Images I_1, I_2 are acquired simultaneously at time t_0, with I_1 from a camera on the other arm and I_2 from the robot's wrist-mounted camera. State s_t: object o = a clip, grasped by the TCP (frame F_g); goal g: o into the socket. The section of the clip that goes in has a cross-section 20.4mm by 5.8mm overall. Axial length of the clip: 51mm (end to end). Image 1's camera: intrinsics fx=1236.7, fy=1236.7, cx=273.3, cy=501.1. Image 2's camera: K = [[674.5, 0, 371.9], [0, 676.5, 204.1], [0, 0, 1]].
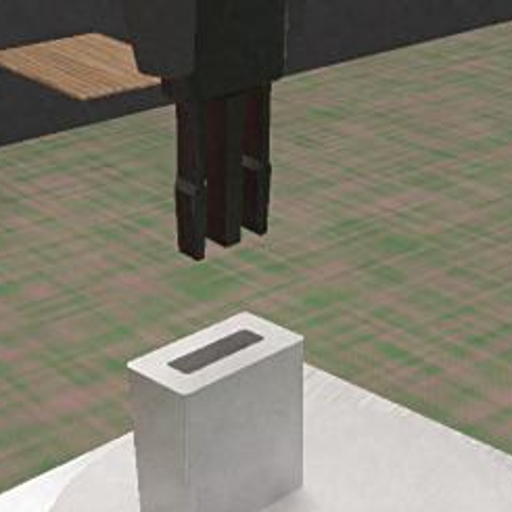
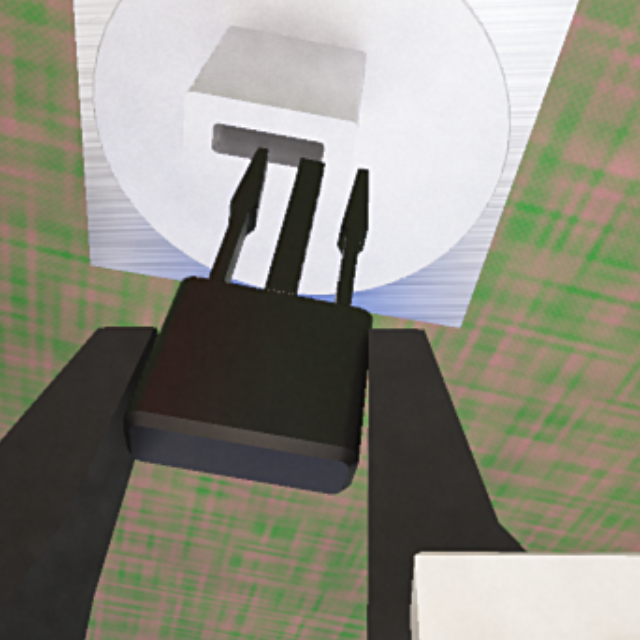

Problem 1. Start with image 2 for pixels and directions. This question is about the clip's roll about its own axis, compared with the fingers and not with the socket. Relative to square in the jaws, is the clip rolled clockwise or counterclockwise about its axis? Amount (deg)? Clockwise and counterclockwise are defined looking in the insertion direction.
10 degrees clockwise
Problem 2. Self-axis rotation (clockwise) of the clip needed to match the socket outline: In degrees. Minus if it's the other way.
-1
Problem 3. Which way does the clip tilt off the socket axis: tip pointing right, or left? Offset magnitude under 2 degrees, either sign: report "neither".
neither
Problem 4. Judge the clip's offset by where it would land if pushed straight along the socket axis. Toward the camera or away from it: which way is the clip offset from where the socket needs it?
Toward
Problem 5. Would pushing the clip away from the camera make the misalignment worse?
No
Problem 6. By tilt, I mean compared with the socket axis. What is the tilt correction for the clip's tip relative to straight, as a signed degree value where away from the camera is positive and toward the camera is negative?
+5°
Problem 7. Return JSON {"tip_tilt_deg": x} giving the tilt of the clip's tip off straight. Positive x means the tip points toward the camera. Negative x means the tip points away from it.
{"tip_tilt_deg": 5}
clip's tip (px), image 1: (223, 241)
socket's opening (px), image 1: (216, 350)
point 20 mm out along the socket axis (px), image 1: (212, 253)
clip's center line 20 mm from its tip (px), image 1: (223, 141)
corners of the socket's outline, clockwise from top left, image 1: (164, 364), (244, 328), (267, 338), (186, 375)
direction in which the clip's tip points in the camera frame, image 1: [-0.03, 0.78, 0.62]
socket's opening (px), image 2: (267, 147)
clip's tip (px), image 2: (311, 172)
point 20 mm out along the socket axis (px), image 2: (246, 207)
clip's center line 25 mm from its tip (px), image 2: (283, 282)
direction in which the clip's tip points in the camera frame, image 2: [0.08, -0.62, 0.78]
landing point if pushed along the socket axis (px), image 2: (322, 122)
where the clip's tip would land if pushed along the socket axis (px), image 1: (226, 323)
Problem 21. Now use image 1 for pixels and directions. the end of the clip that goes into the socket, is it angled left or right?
left
